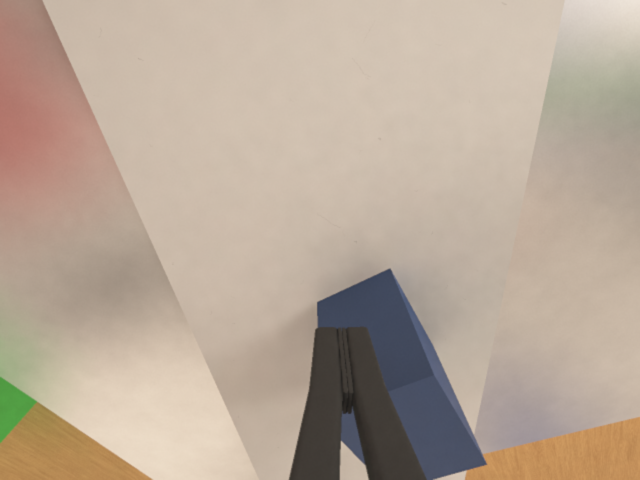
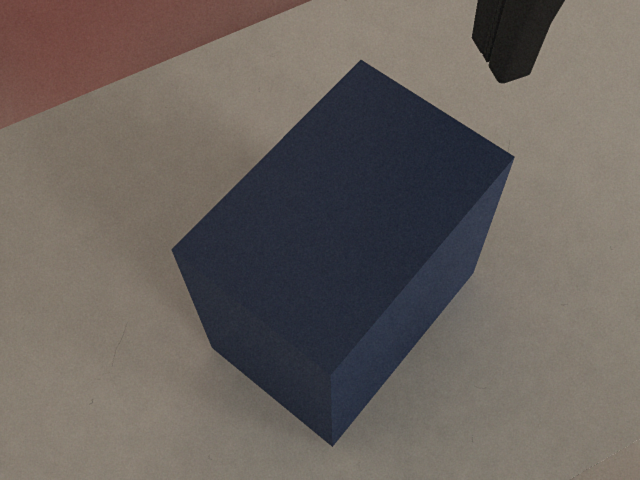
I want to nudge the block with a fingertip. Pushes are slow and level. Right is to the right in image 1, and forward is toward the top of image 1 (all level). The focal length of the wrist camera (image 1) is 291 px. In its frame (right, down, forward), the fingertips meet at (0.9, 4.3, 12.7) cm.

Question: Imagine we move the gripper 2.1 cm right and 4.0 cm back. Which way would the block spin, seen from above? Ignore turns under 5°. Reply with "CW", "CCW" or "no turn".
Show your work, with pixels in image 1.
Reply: The push goes from (341, 337) to (380, 395).
In image 1, it goes mostly down.
The center of mass is at (390, 372). Projected to the push's height, it's at (405, 430).
The push's line passes through the center of mass.
Pushing down, through the center of mass, slides it with almost no turn.
Answer: no turn

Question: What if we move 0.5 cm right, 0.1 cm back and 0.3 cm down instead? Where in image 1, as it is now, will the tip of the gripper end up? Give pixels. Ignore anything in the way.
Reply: (352, 335)

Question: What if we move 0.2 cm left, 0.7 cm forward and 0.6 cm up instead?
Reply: (338, 336)
